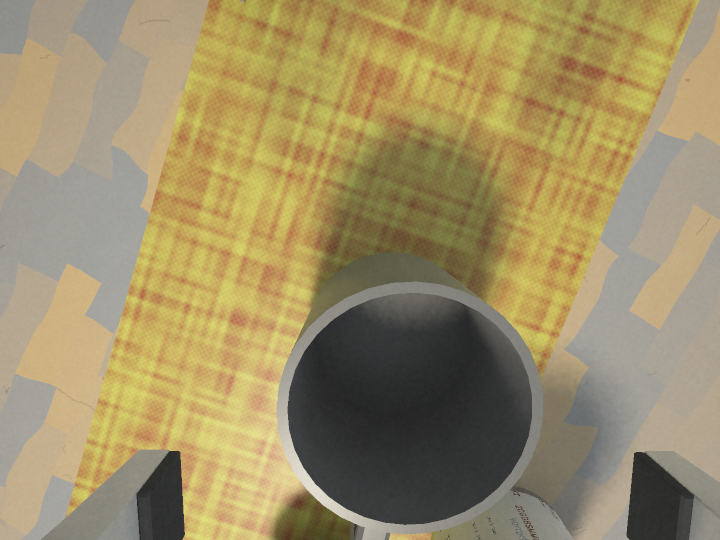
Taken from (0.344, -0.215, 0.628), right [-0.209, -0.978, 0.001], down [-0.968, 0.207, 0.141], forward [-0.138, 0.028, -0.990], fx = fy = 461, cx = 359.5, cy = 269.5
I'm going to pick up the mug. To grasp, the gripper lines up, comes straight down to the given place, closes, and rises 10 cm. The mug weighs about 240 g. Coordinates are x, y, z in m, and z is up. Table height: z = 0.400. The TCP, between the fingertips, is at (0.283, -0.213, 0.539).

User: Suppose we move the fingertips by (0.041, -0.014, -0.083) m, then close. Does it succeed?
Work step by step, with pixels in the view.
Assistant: Open fingertips: (274, 250) and (522, 251)
Their height above the table: 0.056 m
Way in: clear.
The fingers overlap it by 0.032 m from their tips.
They only catch its edge, so the first finger pushes it aside.
Answer: No
